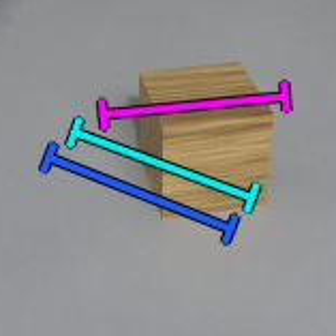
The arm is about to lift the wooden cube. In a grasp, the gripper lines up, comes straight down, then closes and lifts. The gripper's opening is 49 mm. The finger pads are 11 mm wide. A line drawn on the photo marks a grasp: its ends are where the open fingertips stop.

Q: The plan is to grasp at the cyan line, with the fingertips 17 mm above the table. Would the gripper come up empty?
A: Yes.
